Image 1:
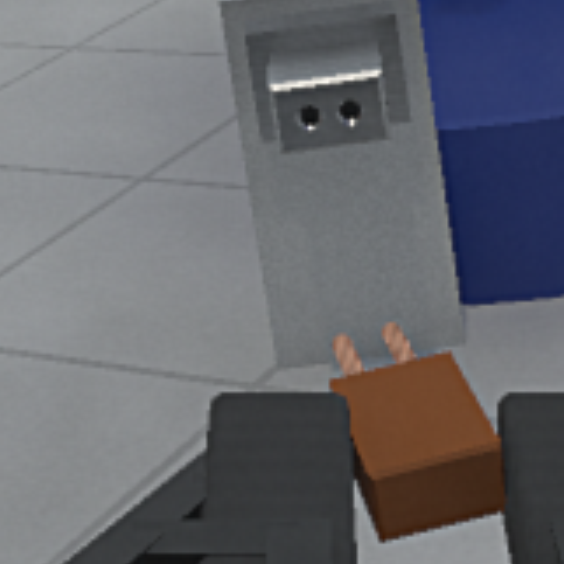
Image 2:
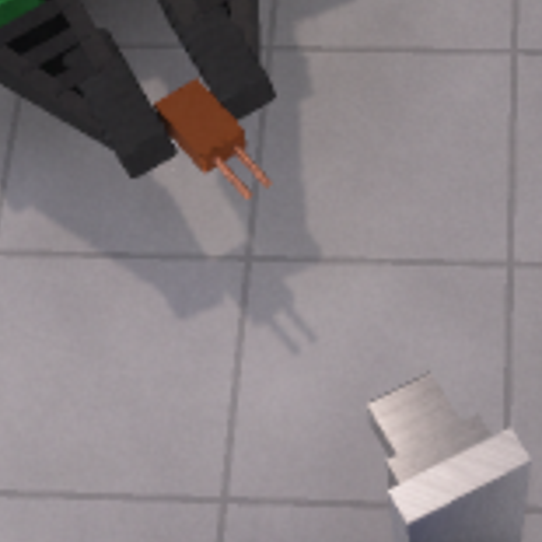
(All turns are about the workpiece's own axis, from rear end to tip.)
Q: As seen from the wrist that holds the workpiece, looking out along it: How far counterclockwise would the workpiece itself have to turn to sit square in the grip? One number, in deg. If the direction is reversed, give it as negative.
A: -10
